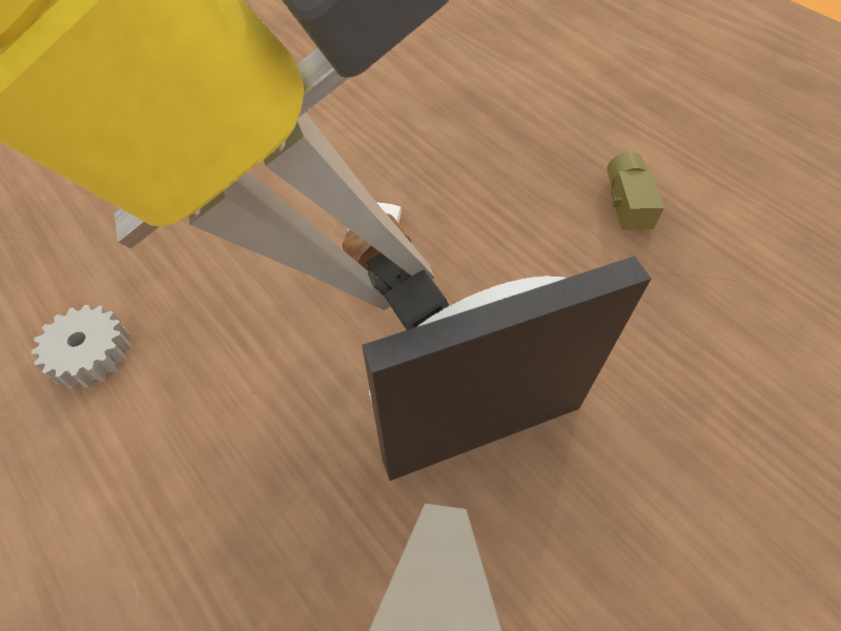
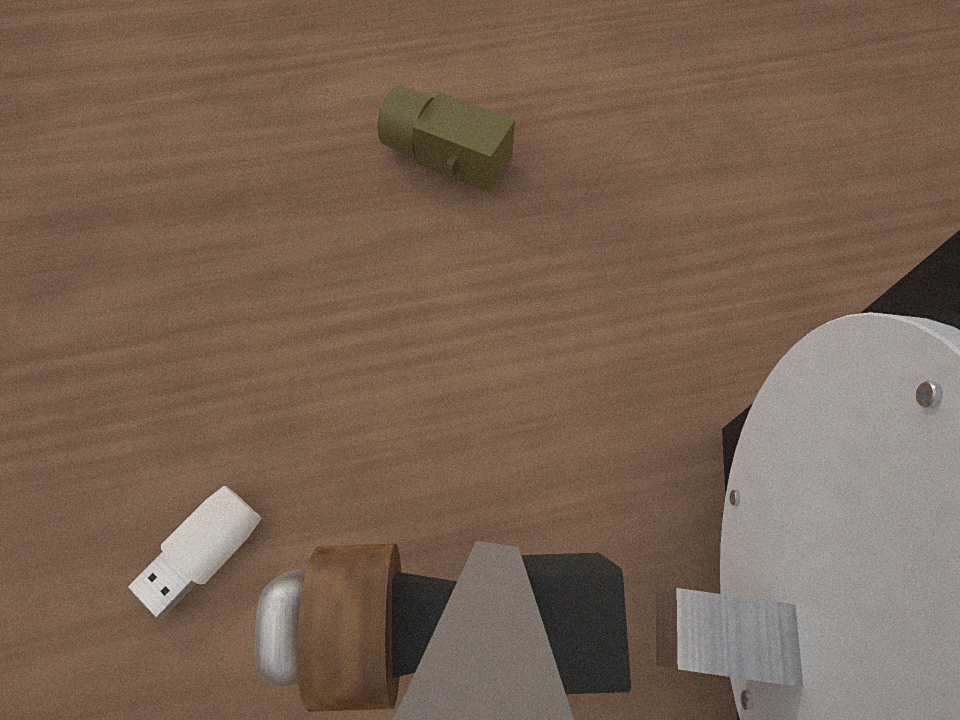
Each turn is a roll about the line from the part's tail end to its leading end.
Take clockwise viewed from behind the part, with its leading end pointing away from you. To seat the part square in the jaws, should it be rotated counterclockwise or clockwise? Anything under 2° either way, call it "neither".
clockwise
